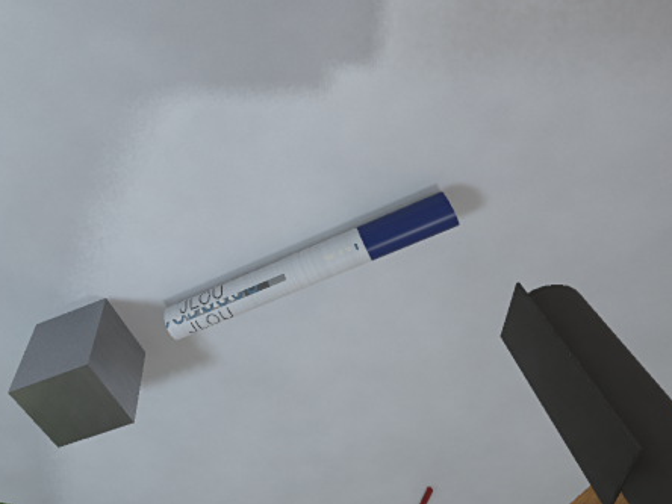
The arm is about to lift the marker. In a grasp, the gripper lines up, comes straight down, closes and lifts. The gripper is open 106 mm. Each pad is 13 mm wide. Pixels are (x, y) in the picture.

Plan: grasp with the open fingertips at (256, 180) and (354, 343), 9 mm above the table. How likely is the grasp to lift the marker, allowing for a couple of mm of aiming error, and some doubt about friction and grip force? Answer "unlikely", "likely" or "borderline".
borderline
